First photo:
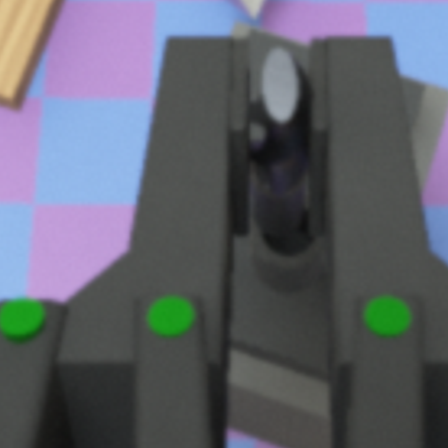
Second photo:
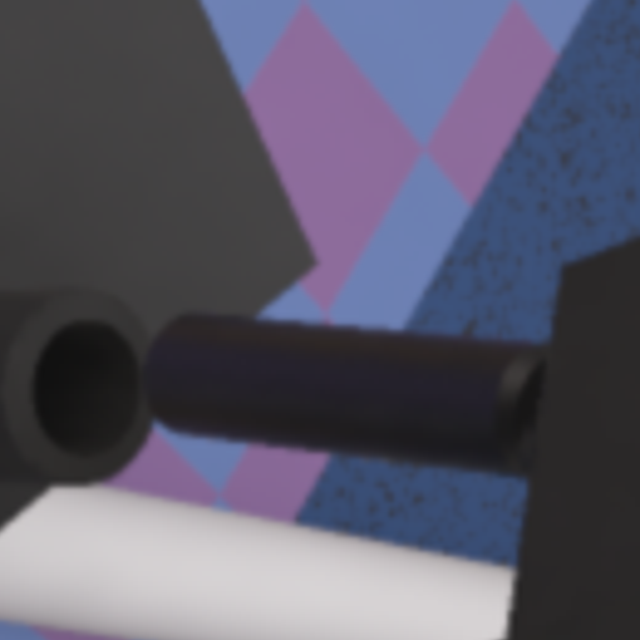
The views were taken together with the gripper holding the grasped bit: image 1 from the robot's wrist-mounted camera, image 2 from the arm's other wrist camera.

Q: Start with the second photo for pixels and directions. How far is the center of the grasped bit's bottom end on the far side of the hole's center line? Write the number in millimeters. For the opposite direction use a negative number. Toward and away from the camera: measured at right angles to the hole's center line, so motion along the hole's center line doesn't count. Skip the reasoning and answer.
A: -1.6
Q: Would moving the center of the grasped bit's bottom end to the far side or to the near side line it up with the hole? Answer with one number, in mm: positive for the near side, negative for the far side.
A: -1.6
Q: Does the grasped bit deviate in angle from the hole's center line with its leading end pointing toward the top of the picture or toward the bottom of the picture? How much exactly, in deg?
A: 4 deg up
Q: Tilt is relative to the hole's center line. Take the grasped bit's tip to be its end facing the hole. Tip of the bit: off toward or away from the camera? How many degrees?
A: Away, 2°
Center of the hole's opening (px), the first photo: (288, 228)
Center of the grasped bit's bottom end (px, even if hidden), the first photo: (277, 212)
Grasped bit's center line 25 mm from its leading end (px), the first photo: (278, 182)
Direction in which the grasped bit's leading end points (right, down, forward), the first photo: [0.00, 0.33, 0.95]
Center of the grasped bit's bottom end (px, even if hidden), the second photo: (184, 373)
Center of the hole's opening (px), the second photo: (87, 387)
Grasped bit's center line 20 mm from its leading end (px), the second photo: (381, 394)
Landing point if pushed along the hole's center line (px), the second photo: (70, 372)
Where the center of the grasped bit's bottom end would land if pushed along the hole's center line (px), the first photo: (277, 229)
